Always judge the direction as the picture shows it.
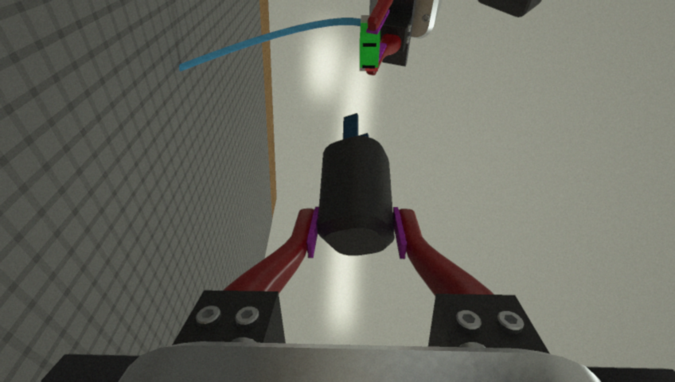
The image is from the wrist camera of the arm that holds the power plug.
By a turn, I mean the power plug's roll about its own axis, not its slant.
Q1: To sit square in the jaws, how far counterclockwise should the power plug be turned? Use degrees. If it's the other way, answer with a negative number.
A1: -22
